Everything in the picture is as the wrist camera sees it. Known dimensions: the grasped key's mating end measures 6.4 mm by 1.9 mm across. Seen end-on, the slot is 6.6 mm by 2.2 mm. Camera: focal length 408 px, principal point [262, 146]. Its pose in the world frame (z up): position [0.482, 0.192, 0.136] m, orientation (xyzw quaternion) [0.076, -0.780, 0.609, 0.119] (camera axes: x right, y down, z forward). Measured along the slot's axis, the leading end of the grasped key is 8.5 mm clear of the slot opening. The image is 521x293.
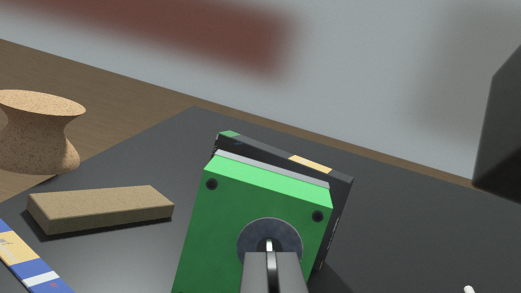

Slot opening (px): [269, 249]
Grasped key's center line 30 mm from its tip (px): [271, 283]
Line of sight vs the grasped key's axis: 30 deg
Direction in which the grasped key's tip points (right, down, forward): [-0.02, -0.29, 0.96]
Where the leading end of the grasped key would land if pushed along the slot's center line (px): [269, 234]
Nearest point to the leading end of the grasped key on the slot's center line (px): [268, 257]
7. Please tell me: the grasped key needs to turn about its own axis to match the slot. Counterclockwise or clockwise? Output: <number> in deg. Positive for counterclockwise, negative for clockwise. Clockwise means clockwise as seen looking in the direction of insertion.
-16
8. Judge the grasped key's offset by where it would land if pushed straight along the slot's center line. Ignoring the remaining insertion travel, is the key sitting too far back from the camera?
No.
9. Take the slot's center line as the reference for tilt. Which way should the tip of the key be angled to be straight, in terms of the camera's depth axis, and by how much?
Away from the camera, 4°
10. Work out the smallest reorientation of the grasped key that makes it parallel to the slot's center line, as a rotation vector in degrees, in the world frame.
[3, 0, -7]
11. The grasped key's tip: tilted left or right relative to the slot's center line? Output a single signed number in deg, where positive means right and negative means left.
-6
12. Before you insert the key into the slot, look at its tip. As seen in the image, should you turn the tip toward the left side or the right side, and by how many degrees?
The right side, 6 degrees
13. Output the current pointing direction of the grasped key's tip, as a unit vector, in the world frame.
[0.00, -1.00, 0.05]
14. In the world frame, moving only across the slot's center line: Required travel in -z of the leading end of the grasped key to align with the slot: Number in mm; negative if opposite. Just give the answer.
7
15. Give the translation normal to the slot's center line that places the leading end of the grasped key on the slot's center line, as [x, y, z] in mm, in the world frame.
[-1.9, 0.2, -7.2]
